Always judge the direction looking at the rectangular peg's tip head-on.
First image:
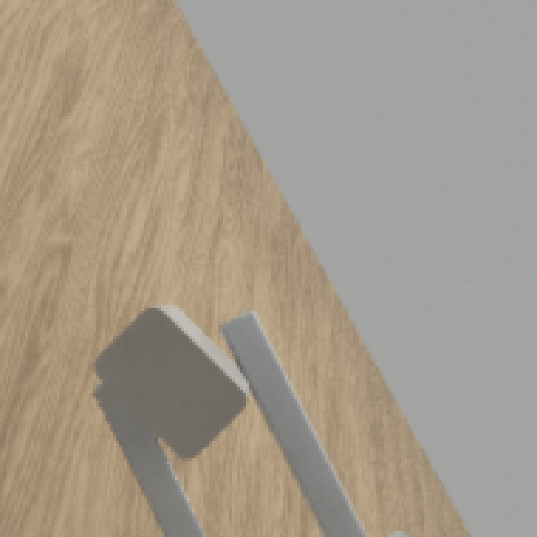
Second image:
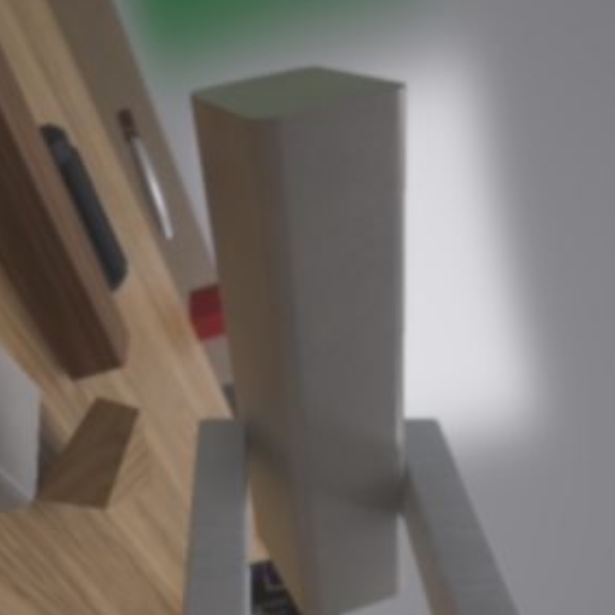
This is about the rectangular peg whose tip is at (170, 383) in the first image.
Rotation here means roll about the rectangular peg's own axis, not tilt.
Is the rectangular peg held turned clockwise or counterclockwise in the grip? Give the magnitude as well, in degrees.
counterclockwise, 19°
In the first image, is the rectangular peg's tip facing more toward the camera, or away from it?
toward
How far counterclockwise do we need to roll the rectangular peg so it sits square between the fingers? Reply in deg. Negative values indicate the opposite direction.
-19
